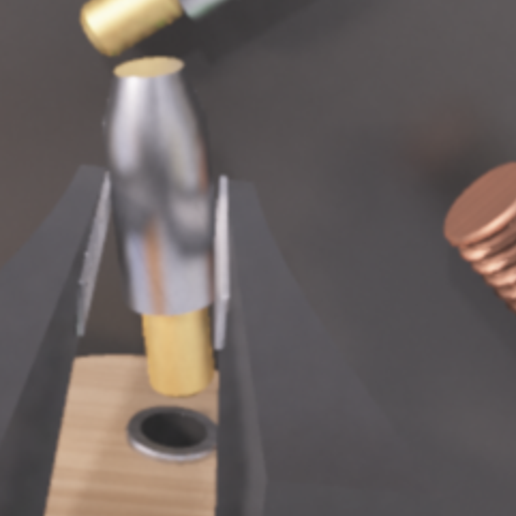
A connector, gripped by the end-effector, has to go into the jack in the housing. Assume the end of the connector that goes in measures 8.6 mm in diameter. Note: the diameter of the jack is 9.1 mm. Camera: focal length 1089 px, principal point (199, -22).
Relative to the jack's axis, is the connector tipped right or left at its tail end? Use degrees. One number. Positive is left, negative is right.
11
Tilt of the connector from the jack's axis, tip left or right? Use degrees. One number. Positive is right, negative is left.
11
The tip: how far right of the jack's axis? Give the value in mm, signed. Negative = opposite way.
0.6
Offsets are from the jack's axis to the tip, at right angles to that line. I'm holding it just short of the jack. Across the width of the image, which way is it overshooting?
To the right.
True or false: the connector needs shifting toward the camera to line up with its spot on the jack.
True
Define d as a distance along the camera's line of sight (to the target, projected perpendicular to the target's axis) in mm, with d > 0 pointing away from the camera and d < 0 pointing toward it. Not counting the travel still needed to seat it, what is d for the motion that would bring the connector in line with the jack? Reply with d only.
-1.4
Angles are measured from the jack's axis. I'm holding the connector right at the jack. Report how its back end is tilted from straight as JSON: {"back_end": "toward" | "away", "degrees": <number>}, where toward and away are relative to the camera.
{"back_end": "toward", "degrees": 5}
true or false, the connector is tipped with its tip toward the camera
false
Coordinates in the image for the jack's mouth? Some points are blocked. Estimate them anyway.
(173, 429)
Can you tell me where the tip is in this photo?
(183, 385)
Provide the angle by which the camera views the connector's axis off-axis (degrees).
58
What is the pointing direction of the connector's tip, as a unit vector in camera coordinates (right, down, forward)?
[0.09, 0.98, 0.20]
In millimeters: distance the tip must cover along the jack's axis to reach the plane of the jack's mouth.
5.6 mm
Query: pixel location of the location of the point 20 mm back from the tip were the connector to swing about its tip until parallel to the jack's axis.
(198, 243)
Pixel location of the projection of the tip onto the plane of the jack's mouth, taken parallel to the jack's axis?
(178, 424)
